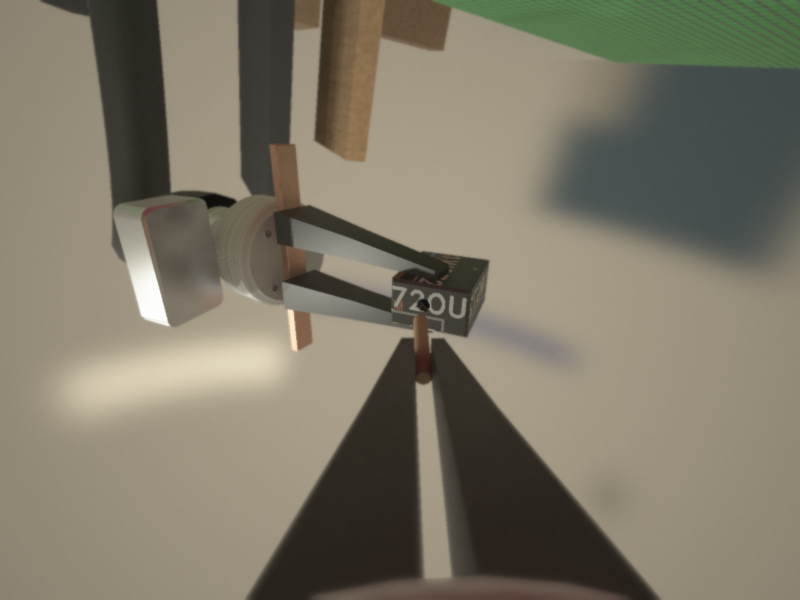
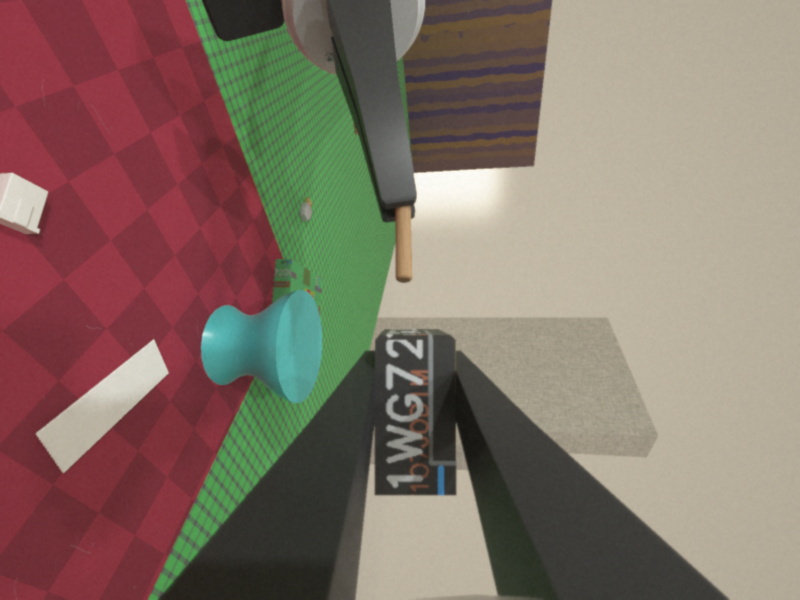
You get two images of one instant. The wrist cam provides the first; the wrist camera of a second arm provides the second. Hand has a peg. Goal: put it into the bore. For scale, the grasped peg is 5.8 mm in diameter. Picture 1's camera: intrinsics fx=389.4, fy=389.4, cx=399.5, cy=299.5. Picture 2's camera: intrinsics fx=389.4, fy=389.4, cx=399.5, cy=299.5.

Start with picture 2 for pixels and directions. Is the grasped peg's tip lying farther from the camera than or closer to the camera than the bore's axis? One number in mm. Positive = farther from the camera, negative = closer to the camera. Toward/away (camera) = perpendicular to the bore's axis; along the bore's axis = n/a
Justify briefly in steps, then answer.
Picture 2: tip at (404, 280), bore at (409, 331)
Picture 1: tip at (420, 320), bore at (423, 305)
Let g be the gap along the axis, d the offset away from picture 2's camera, and s the offset to the right in picture 2
s ≈ -1.8 mm
In picture 2 it looks 17.9 mm out along the axis: 1.0 g + 0.06 d = 17.9
In picture 1 it looks 2.8 mm across the axis (right is positive): 0.86 d + 0.51 s = 2.8
Solving: g = 17.6 mm, d = 4.3 mm
Final answer: +4.3
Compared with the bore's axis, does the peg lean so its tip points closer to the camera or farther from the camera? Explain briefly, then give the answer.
If it were straight, the peg would be seen about 94° from end-on
It's seen about 114° from end-on
Its back end leans 114 - 94 = 20° farther from the camera, so its tip points closer to the camera
Final answer: Closer
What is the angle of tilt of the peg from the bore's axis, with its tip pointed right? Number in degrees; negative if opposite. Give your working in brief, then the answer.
Tip at (404, 280)
20 mm back along its center line: (403, 230)
If it were straight, that would be at (404, 222)
The difference has a component of 0.8 px left
At about 2.8 px/mm, that's 0.8 / 2.8 = 0.3 mm
Its back end leans asin(0.3 / 20) = 1° that way, so its tip points right
Final answer: +1
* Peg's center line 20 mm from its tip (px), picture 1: (421, 344)
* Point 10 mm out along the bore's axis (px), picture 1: (416, 314)
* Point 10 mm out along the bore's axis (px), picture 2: (409, 302)
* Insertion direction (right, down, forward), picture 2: [0.00, 1.00, -0.02]
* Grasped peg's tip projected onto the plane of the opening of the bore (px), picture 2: (404, 331)
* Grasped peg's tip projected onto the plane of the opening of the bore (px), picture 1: (432, 303)
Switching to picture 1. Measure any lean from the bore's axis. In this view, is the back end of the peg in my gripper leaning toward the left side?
No
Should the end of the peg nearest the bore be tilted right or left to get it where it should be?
right
